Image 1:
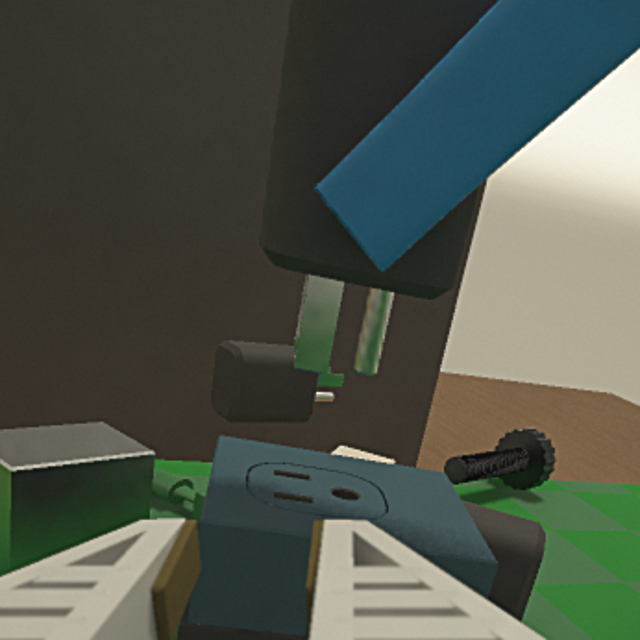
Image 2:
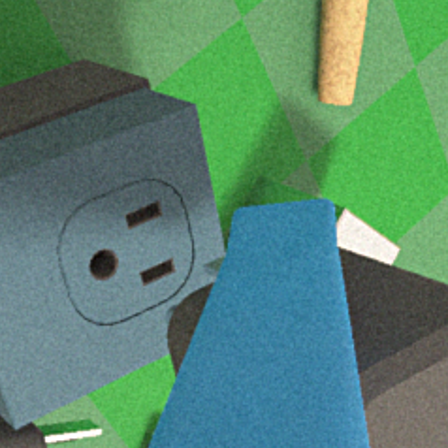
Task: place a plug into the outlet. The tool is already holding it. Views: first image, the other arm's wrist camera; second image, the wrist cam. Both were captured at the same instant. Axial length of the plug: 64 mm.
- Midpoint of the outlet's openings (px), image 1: [317, 489]
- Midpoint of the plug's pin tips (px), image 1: [335, 366]
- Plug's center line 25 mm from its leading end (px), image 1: [361, 231]
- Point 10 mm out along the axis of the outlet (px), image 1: [326, 443]
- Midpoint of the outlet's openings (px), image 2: [129, 253]
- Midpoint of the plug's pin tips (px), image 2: [201, 303]
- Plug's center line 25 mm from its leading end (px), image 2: [280, 343]
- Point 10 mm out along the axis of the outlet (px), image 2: [154, 267]
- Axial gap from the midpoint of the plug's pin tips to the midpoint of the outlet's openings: 24.9 mm
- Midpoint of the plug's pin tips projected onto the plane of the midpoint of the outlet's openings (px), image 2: [136, 265]
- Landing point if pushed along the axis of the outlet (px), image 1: [313, 483]
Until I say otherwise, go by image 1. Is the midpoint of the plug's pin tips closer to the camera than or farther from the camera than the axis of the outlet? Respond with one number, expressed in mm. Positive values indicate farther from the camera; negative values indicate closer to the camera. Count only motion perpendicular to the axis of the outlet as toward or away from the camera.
2.9
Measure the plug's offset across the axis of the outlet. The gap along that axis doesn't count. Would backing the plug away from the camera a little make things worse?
Yes
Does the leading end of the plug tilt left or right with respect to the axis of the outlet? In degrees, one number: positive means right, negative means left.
0
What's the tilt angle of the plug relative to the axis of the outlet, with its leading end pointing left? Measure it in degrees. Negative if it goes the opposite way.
0
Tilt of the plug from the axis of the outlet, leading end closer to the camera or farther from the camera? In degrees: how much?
3° farther
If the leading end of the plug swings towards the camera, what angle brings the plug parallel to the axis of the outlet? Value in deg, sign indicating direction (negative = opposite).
3
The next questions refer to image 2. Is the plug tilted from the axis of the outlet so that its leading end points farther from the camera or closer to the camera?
Farther
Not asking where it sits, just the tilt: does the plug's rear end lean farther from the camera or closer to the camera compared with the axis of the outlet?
Closer
